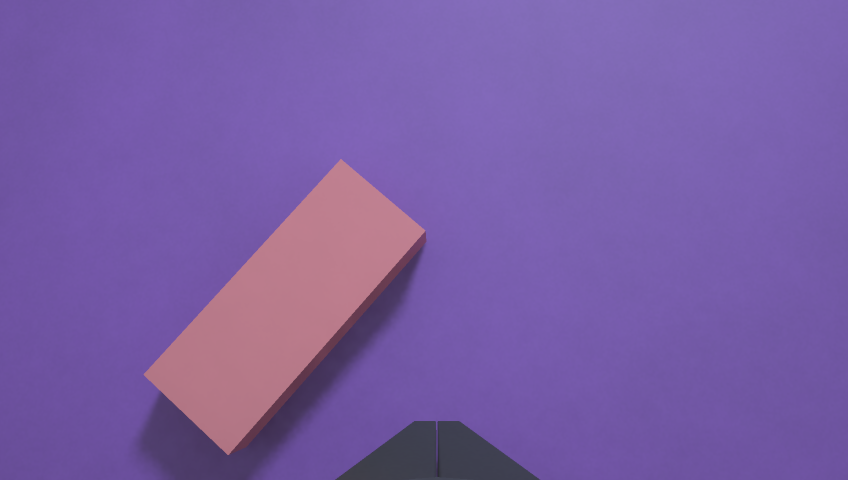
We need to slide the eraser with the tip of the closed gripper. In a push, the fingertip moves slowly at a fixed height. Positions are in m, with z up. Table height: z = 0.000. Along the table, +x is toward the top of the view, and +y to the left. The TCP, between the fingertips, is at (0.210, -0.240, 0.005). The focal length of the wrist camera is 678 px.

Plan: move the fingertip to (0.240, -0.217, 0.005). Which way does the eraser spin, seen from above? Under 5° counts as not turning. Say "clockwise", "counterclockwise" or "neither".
counterclockwise

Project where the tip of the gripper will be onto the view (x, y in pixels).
(321, 279)

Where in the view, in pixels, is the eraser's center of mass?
(293, 304)

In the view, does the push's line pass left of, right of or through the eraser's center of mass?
Right of it

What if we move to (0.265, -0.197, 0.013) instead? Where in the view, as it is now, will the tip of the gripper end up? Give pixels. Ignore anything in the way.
(215, 144)

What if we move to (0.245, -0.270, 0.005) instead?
(586, 250)

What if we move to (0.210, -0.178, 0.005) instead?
(114, 436)
